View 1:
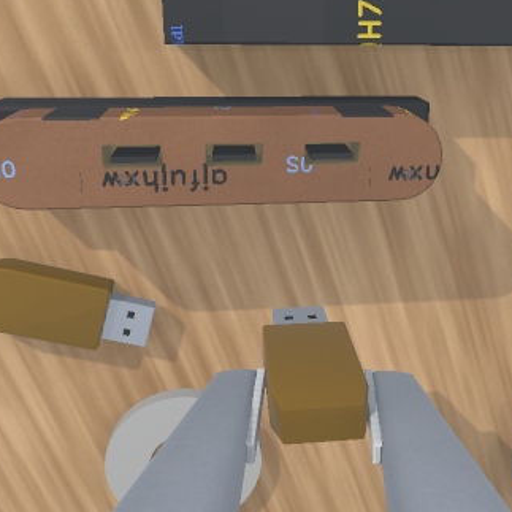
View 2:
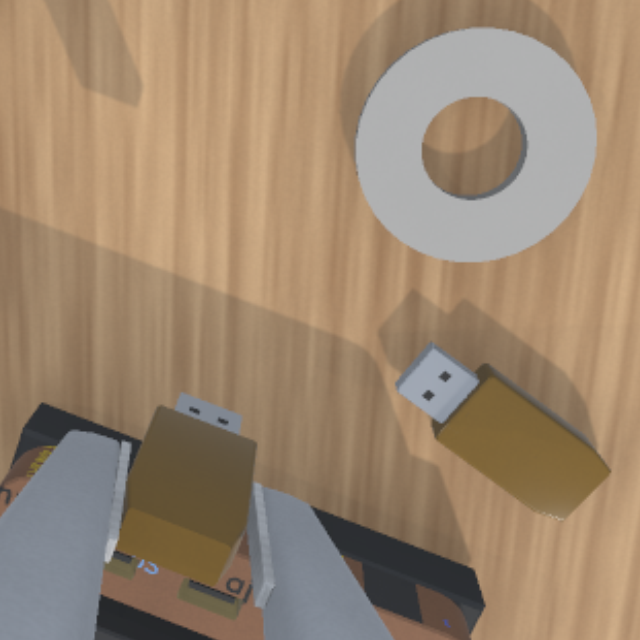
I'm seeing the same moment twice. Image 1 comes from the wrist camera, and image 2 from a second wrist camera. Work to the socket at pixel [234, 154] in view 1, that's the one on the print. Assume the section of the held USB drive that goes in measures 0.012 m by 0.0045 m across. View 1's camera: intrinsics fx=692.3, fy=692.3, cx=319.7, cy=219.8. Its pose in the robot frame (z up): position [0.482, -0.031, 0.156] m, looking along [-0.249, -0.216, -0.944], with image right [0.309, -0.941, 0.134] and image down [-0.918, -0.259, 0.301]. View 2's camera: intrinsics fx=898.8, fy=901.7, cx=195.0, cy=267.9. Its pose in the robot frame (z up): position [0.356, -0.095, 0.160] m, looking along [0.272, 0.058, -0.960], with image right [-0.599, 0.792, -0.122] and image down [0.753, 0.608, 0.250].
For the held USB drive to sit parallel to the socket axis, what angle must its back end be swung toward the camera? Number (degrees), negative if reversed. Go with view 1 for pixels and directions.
0.0
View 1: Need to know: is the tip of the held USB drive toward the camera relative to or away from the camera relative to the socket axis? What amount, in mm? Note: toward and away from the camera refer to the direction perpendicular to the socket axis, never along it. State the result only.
away, 39.9 mm
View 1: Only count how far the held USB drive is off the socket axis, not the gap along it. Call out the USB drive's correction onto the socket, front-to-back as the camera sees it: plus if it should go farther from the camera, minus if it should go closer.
-39.9 mm
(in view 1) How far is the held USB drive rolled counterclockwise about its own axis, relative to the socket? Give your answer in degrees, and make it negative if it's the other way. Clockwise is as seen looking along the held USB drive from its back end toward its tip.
0.0
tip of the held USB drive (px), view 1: x=297, y=315
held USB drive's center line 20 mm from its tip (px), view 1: x=307, y=357
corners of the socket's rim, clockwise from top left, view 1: x=204, y=143, x=263, y=142, x=263, y=165, x=205, y=166
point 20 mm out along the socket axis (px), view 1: x=236, y=176
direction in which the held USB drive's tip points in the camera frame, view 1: [-0.13, -0.30, 0.94]
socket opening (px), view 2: x=209, y=599
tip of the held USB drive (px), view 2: x=207, y=413
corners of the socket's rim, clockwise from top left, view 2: x=184, y=576, x=244, y=600, x=235, y=621, x=175, y=597
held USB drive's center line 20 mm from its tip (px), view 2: x=194, y=464
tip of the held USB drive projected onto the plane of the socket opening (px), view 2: x=209, y=407
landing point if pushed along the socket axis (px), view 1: x=296, y=310
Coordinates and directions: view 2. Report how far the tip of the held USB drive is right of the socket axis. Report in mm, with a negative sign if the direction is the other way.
-7.6
